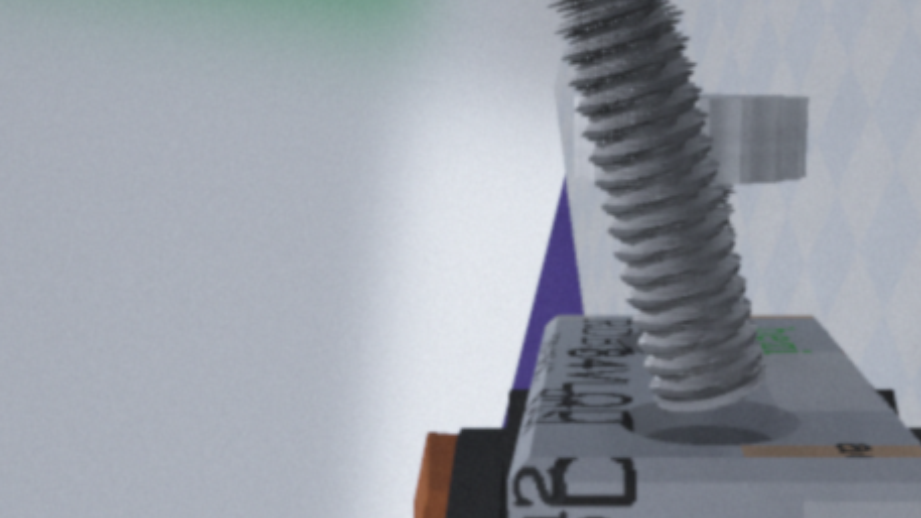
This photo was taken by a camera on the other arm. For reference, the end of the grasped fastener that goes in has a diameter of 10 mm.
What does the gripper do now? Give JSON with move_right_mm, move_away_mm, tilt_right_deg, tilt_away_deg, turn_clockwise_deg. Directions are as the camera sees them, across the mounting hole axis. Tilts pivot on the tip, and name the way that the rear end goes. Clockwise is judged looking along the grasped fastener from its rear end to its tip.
{"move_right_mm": -0.1, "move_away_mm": -0.3, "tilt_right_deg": 14, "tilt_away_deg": 8, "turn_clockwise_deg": 0}
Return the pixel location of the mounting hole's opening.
(709, 420)
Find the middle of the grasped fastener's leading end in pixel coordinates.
(711, 389)
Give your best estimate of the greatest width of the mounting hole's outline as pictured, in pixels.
135
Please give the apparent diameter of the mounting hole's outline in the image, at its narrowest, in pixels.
35
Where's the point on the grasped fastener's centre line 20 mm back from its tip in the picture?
(652, 156)
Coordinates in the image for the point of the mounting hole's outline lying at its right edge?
(776, 421)
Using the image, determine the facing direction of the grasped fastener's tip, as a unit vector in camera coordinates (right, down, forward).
[0.26, 0.89, 0.37]
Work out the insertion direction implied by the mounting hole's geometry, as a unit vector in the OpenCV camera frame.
[0.00, 0.96, 0.27]
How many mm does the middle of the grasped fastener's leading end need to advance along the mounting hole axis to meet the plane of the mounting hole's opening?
2.6 mm
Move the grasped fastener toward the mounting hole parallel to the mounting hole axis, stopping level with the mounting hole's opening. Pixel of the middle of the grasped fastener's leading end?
(710, 419)
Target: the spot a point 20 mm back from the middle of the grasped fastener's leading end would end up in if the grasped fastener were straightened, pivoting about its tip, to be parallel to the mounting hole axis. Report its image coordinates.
(716, 144)
